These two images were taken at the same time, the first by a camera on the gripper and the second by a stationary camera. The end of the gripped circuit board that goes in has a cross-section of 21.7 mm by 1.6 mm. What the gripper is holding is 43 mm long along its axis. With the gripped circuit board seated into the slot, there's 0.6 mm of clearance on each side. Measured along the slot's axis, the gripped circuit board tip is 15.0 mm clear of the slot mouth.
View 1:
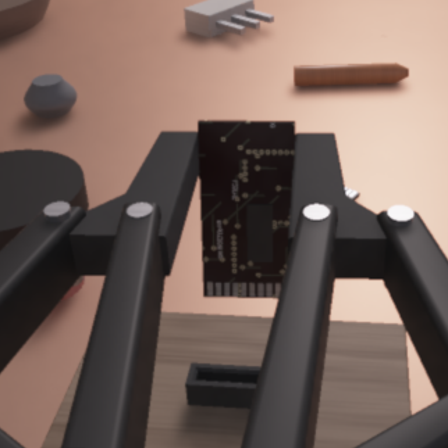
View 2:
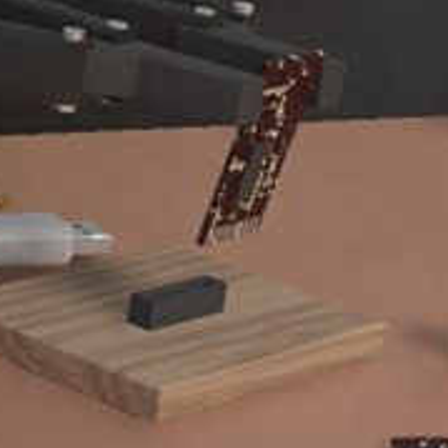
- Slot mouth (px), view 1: [244, 376]
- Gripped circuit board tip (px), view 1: [249, 296]
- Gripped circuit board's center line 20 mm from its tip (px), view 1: [248, 218]
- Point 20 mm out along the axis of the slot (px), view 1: [240, 312]
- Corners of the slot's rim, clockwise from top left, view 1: [197, 369], [293, 374], [292, 384], [194, 378]
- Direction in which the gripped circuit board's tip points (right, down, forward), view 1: [-0.01, 0.96, 0.28]
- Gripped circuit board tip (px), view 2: [226, 237]
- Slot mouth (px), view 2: [180, 288]
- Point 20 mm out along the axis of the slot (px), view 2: [193, 202]
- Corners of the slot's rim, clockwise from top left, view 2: [142, 294], [206, 278], [216, 281], [152, 298]
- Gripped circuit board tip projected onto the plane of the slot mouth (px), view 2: [216, 302]
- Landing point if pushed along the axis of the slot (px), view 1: [251, 343]
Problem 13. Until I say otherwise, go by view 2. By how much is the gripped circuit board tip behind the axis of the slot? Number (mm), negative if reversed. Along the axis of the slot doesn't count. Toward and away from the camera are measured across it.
-6.7
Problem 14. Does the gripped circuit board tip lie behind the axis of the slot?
No
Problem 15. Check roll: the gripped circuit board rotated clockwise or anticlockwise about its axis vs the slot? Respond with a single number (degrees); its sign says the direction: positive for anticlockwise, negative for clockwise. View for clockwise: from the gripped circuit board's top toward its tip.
+2.9
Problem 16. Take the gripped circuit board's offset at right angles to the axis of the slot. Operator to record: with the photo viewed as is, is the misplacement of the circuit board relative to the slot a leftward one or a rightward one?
Rightward
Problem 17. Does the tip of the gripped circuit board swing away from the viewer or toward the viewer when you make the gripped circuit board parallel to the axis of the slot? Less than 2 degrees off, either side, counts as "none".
Toward
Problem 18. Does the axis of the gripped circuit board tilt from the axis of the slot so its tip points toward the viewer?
No
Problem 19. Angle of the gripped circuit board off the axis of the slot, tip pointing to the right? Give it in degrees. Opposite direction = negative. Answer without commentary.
-10.9
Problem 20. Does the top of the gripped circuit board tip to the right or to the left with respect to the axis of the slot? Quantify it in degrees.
10.9 degrees right
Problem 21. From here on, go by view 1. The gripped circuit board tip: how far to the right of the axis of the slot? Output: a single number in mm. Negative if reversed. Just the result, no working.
+2.2
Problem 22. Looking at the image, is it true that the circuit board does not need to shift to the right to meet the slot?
Yes
